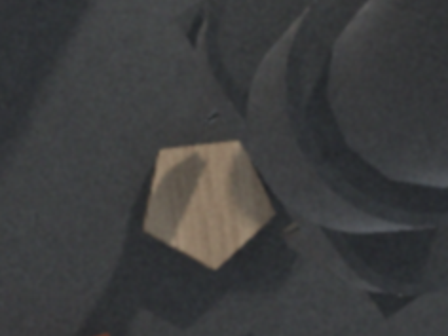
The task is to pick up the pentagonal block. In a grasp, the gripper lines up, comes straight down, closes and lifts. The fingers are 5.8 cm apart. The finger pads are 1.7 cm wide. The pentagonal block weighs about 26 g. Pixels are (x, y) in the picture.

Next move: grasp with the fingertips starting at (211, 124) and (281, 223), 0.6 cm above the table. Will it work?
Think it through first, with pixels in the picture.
Way in: clear.
The fingers overlap it by 1.1 cm from their tips.
Width at the pads: 4.4 cm
Once gripped, the pads press on it about 20° from head-on.
Weight: about 26 g
Center of mass: (205, 201), 2.3 cm horizontally from the middle of where it's gripped
The pads can hold that.
Answer: Yes
